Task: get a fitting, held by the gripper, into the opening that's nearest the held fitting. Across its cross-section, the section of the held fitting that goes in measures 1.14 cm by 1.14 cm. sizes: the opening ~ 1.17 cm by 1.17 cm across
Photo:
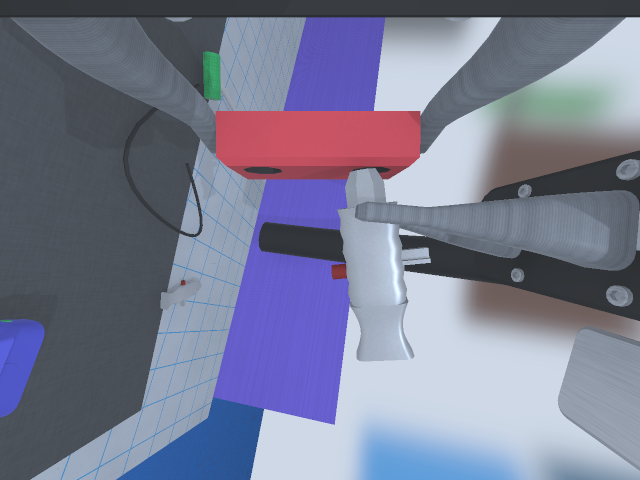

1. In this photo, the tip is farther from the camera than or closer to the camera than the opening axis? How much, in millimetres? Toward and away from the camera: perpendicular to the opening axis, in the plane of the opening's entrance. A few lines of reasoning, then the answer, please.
Tip at (362, 170), opening at (370, 170)
Gap along the axis ≈ 1.8 mm
Pushed straight in, it lands at (362, 164)
Its miss has a component of 6.3 px closer to the camera
Scale that way ≈ 0.61 px/mm
Offset = 6.3 / 0.61 = 10.3 mm
So: Closer, 10.3 mm
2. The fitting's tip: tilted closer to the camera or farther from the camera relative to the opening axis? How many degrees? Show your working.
Tip at (362, 170)
50 mm back along its center line: (381, 327)
If it were straight, that would be at (361, 333)
The difference has a component of 5.4 px farther from the camera
At about 1.24 px/mm, that's 5.4 / 1.24 = 4.4 mm
Its back end leans asin(4.4 / 50) = 5° that way, so its tip points closer to the camera
So: Closer, 5°
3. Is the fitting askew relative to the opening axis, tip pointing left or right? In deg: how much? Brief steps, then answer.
Tip at (362, 170)
50 mm back along its center line: (381, 327)
If it were straight, that would be at (361, 333)
The difference has a component of 20.1 px right
At about 3.25 px/mm, that's 20.1 / 3.25 = 6.2 mm
Its back end leans asin(6.2 / 50) = 7° that way, so its tip points left
So: Left, 7°
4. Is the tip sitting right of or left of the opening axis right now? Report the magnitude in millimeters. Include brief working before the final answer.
Tip at (362, 170), opening at (370, 170)
Gap along the axis ≈ 1.8 mm
Pushed straight in, it lands at (362, 164)
Its miss has a component of 8.3 px left
Scale that way ≈ 3.18 px/mm
Offset = 8.3 / 3.18 = 2.6 mm
So: Left, 2.6 mm
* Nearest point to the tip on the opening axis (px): (370, 176)
